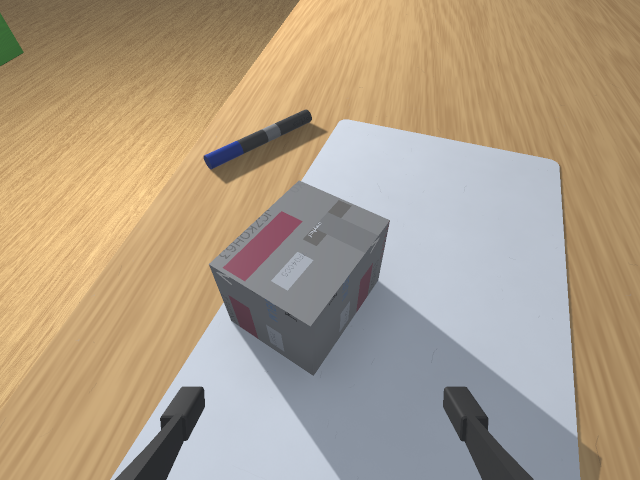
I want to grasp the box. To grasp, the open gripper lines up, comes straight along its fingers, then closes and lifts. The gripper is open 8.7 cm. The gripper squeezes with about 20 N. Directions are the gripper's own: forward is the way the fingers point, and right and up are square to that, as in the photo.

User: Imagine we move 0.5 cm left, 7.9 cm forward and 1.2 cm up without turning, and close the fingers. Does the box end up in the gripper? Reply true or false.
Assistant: false

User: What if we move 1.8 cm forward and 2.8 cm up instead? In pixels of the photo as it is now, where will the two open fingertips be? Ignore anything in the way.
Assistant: (215, 307) and (432, 307)

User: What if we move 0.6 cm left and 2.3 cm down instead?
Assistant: (191, 452) and (422, 452)

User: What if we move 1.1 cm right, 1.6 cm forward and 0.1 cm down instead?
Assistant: (245, 376) and (457, 376)

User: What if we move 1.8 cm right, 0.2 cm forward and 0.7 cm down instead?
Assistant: (255, 411) and (488, 412)

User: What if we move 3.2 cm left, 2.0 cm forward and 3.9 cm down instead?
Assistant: (152, 451) and (351, 452)

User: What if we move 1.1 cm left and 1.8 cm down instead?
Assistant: (179, 440) and (411, 441)

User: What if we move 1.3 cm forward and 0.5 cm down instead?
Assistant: (216, 388) and (431, 388)
